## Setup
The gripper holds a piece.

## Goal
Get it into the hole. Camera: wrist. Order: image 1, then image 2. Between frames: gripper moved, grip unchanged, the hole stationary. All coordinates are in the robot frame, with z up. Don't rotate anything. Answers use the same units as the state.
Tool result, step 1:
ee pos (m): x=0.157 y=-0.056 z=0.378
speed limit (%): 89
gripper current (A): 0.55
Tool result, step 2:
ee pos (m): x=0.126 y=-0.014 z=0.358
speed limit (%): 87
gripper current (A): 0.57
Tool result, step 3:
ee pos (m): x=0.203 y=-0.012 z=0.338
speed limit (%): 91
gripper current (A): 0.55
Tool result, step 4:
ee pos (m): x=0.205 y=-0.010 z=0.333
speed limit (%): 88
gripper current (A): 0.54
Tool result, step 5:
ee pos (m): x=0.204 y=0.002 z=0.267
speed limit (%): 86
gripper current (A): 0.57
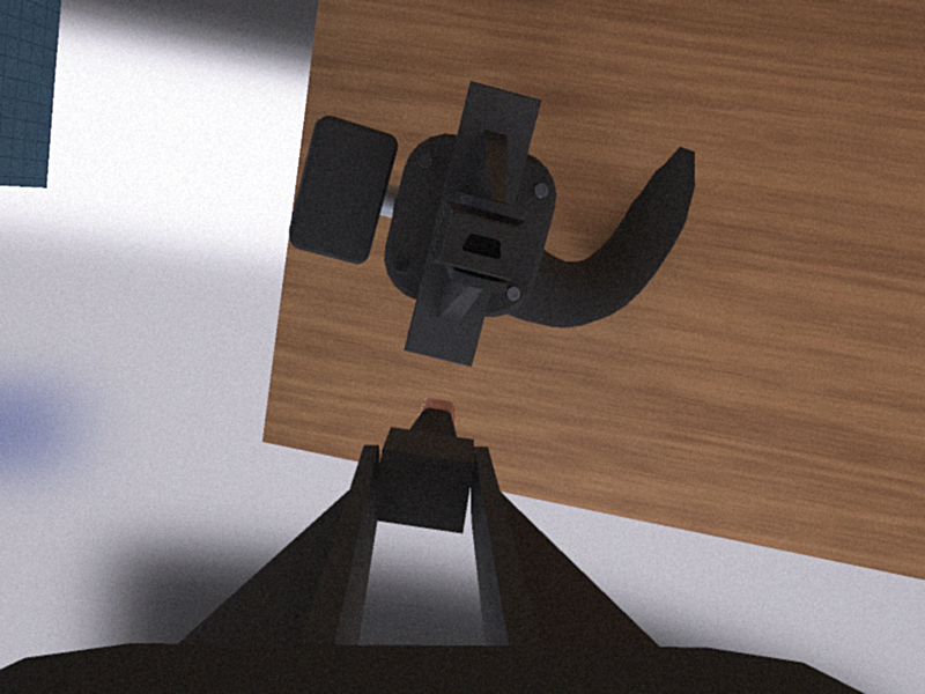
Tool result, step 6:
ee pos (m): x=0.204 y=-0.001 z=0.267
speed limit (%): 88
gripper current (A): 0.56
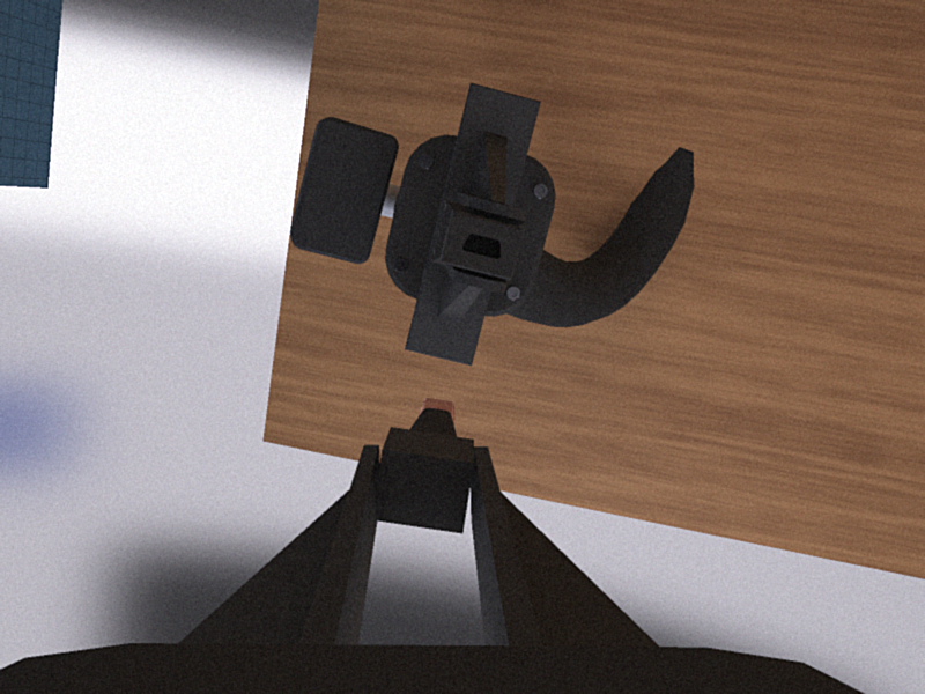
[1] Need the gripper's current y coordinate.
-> -0.001 m
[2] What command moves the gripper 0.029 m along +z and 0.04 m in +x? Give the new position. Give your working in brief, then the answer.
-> Now at x=0.204 y=-0.001 z=0.267
Move by x=0.040 y=0.000 z=0.029
x: 0.204 + 0.040 = 0.244
y: -0.001 + 0.000 = -0.001
z: 0.267 + 0.029 = 0.296
Answer: x=0.244 y=-0.001 z=0.296
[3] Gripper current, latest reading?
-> 0.56 A
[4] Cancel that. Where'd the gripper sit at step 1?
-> x=0.157 y=-0.056 z=0.378
